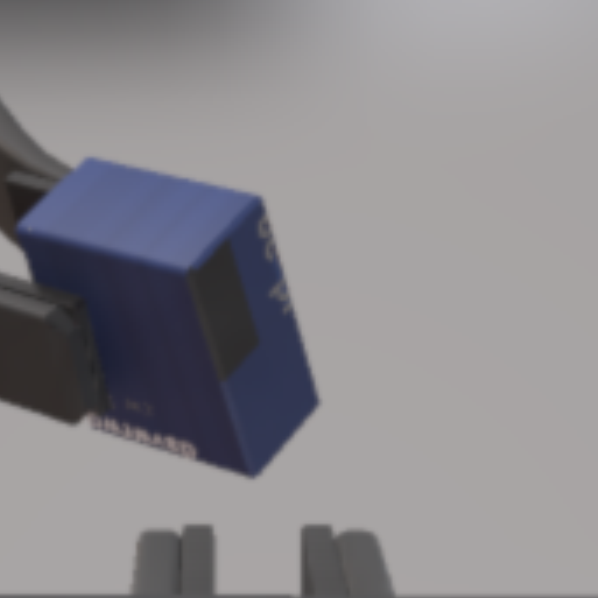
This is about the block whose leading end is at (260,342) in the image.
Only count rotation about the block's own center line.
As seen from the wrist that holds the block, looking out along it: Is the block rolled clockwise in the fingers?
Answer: Yes

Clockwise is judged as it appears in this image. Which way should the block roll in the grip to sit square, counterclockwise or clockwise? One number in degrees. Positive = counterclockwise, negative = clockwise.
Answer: -7
